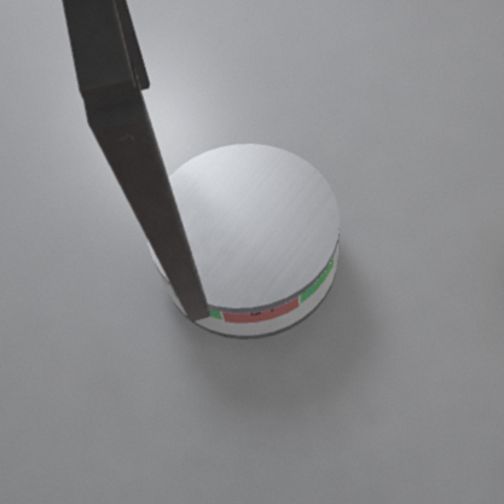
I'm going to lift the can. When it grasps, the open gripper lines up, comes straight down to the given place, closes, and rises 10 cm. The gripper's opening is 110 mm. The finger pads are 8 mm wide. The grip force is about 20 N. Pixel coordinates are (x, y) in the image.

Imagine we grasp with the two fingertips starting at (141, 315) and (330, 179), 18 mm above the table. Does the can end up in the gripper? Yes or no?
Yes
